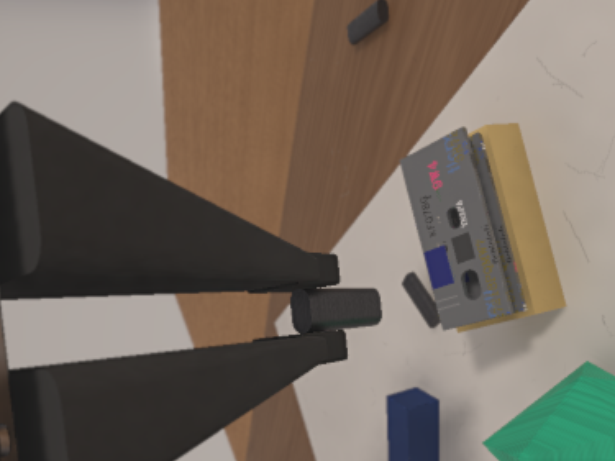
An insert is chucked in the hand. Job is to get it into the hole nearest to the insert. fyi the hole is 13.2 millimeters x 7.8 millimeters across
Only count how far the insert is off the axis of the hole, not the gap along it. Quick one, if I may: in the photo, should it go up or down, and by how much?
Up, 3.3 mm
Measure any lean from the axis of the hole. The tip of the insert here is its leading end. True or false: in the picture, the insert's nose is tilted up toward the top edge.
False
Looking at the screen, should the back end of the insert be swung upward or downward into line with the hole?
downward
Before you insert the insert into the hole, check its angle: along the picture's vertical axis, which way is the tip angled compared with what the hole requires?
Down
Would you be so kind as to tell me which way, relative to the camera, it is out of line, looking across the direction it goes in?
Away from the camera
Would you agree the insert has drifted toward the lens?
No
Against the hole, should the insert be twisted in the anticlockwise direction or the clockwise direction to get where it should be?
anticlockwise
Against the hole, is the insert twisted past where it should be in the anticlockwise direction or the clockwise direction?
clockwise
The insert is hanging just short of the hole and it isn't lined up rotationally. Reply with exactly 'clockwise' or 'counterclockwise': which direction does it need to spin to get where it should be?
counterclockwise
